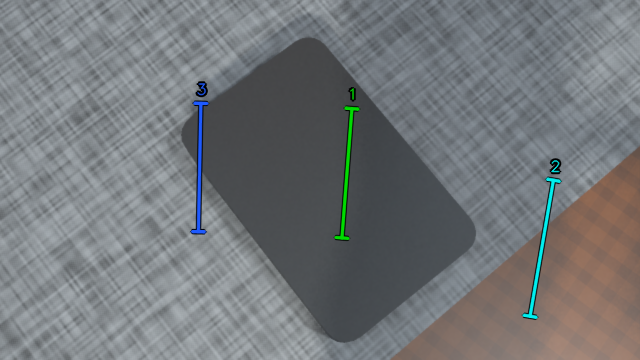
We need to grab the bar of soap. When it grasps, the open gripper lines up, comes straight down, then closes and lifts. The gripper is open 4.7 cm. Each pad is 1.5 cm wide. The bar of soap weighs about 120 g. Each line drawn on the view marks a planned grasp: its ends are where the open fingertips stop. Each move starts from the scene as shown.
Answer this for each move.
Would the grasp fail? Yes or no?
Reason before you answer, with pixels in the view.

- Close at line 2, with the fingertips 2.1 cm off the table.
Open fingertips: (530, 316) and (553, 180)
Way in: clear.
Between the pads: nothing. They close 1.6 cm to the side of it.
Answer: Yes

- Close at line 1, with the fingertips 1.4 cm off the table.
Open fingertips: (341, 237) and (351, 108)
Way in: a finger hits the bar of soap at (321, 236).
Answer: Yes
